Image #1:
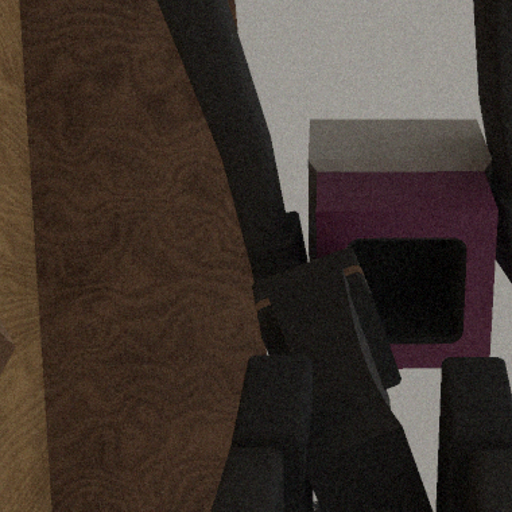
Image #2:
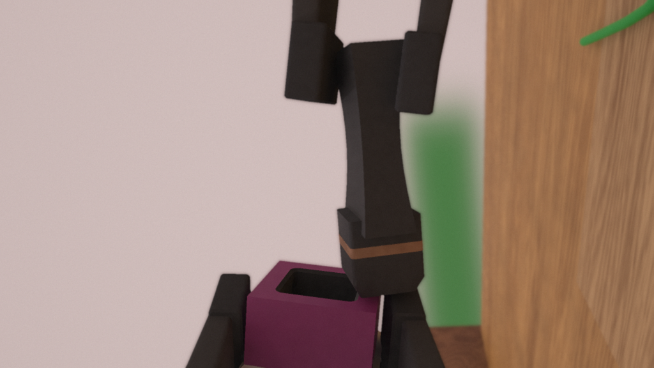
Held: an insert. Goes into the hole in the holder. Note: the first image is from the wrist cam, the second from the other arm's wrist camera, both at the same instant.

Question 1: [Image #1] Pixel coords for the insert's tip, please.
(314, 298)
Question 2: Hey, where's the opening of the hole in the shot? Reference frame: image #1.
(405, 292)
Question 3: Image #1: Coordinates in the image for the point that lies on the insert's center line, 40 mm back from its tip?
(361, 452)
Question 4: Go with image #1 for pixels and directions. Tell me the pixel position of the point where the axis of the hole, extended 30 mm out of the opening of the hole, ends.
(421, 403)
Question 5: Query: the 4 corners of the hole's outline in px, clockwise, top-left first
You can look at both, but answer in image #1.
(350, 242), (462, 242), (458, 339), (350, 340)
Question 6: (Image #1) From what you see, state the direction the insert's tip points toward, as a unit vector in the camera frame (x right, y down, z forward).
[-0.21, -0.31, 0.93]
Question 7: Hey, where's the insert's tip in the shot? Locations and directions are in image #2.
(381, 285)
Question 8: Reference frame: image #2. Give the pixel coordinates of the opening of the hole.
(321, 283)
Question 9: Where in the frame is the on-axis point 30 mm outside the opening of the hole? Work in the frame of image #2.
(330, 158)
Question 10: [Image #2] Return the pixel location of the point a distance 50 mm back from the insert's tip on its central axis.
(366, 68)
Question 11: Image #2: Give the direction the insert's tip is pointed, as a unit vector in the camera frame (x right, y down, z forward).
[0.09, 0.99, 0.14]
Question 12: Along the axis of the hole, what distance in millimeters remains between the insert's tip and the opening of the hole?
1.3 mm
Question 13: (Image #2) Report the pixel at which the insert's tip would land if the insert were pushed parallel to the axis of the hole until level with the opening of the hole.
(381, 290)
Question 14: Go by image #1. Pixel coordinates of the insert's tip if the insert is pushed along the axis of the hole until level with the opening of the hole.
(315, 295)
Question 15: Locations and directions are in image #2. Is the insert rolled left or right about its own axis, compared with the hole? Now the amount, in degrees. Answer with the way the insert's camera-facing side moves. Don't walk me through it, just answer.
right, 18°
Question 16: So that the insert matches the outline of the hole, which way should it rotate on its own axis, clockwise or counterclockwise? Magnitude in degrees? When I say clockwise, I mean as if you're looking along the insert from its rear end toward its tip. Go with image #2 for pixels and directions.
clockwise, 18°
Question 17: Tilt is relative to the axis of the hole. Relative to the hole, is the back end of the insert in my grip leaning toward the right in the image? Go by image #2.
No
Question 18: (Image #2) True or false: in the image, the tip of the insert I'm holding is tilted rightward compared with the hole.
True
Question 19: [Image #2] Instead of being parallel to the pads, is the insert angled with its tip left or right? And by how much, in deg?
right, 11°
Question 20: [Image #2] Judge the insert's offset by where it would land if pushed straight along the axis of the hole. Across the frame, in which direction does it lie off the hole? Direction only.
right
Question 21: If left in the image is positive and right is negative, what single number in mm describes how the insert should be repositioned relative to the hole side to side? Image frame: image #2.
+14.2 mm
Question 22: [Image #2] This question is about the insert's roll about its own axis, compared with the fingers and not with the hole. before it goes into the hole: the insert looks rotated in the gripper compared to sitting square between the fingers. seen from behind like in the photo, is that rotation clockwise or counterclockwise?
counterclockwise
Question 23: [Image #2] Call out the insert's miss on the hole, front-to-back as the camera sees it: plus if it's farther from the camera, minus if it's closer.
-0.9 mm
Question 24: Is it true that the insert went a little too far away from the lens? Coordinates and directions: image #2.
No
